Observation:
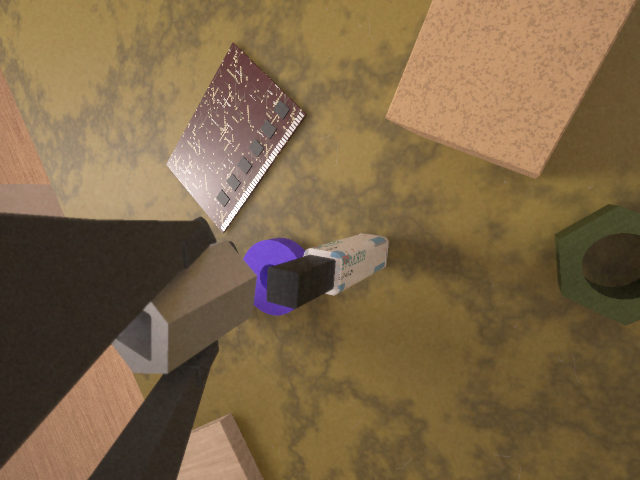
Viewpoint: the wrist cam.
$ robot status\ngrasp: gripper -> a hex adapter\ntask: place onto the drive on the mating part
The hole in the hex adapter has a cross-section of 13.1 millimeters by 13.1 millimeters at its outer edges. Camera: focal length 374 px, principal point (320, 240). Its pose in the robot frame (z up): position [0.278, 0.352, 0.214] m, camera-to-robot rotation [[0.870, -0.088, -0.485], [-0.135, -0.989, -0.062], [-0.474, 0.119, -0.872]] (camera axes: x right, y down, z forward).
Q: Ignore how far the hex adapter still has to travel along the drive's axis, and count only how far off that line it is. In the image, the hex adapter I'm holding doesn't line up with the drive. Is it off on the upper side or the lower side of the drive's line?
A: upper
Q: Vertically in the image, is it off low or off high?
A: High
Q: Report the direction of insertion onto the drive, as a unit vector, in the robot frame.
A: [0.00, 0.00, -1.00]
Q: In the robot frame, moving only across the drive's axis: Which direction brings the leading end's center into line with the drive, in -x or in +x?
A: +x
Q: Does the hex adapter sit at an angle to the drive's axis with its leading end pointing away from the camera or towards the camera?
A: towards
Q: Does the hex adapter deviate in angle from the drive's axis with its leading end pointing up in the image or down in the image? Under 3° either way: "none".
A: up
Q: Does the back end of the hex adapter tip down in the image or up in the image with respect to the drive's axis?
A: down
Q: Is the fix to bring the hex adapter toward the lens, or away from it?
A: Toward the lens, 4 mm.
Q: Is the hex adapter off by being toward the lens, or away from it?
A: Away from the lens, 4 mm.
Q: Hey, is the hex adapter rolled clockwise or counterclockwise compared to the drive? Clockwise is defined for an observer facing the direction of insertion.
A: clockwise
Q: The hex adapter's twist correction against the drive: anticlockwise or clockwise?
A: The twist correction is anticlockwise.
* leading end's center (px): (224, 281)
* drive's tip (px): (282, 287)
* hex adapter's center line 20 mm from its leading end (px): (169, 308)
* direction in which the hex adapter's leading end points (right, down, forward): [0.48, -0.26, 0.84]
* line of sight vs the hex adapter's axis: 48°
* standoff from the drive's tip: 21 mm
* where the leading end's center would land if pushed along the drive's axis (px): (265, 268)
